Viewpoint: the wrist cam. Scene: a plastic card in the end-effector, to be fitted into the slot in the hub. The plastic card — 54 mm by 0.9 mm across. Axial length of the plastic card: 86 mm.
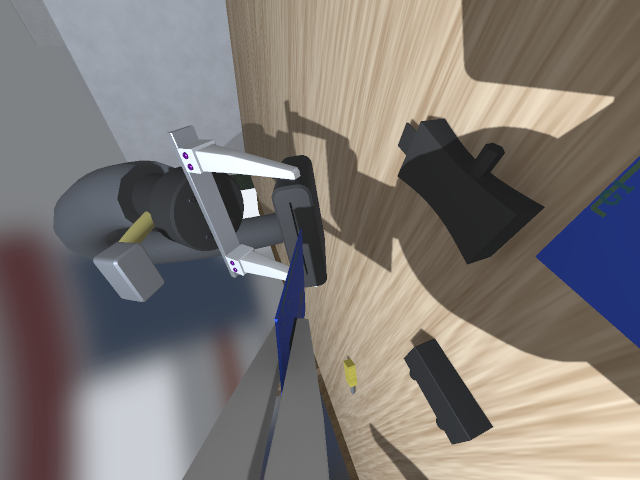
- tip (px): x=303, y=270
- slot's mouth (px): x=299, y=241
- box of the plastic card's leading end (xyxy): [300, 230, 305, 307]
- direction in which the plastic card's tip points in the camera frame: [0.02, -0.34, 0.94]
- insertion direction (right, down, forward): [-0.02, -0.57, 0.82]
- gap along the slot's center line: 11.6 mm
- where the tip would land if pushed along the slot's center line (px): x=303, y=259
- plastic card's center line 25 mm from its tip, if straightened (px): x=301, y=301

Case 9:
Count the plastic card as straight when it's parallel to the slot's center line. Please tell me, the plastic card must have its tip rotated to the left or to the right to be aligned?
To the left.

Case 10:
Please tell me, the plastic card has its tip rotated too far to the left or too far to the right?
Too far to the right.

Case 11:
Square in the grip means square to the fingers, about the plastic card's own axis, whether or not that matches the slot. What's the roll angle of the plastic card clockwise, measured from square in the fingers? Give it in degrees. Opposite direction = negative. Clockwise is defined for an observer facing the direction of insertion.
0

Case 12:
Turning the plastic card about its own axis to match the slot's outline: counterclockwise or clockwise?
counterclockwise

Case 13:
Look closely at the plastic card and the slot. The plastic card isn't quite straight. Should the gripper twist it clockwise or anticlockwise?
anticlockwise

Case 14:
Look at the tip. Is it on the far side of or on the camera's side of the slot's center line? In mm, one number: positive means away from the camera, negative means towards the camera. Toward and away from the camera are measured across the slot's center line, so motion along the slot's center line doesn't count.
13.4

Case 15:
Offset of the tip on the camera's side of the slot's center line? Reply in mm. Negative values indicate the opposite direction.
-13.4

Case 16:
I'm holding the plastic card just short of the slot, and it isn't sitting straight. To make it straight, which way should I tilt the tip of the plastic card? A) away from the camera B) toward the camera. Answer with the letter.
B

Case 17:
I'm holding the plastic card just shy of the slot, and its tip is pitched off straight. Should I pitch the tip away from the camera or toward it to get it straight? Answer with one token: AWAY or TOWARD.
TOWARD

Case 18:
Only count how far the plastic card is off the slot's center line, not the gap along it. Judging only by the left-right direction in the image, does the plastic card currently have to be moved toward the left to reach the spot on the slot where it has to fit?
Yes

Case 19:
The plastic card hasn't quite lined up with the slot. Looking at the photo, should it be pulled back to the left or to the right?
It should be pulled back to the left.
